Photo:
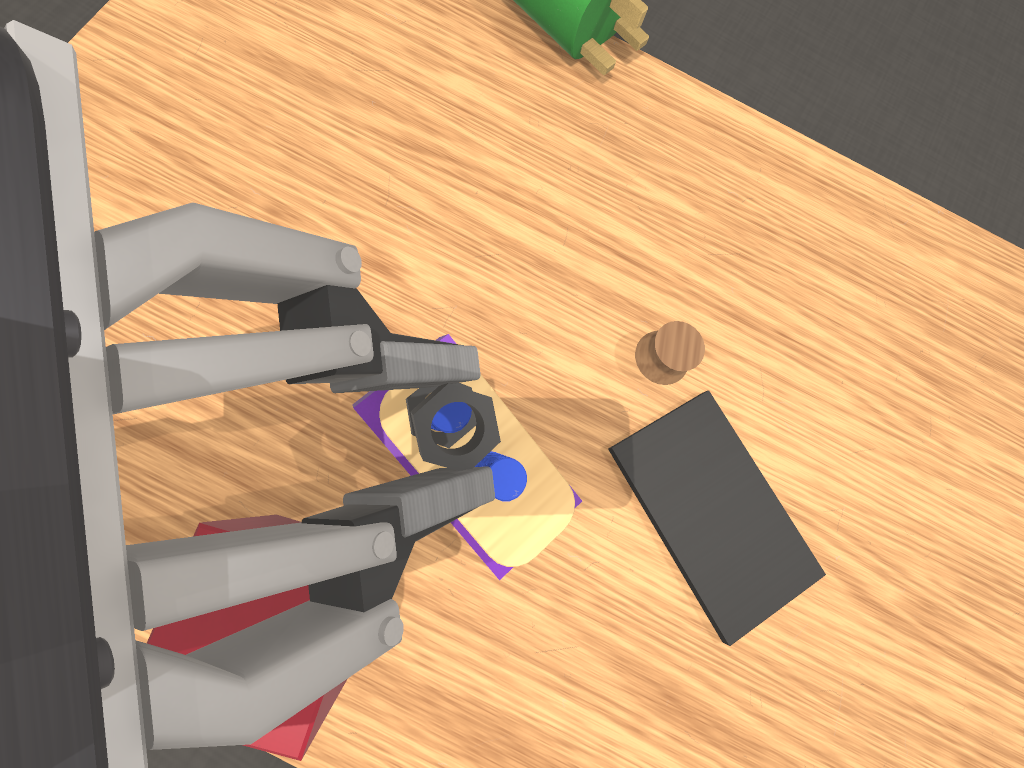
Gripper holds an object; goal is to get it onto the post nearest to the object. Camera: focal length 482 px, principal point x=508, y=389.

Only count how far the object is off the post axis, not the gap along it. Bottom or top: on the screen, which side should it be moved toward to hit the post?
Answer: top
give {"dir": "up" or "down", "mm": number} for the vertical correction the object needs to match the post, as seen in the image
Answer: {"dir": "up", "mm": 3.5}
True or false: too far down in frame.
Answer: True
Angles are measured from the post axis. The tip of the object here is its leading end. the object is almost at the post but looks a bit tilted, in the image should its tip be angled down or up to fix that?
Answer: its tip should be angled down.
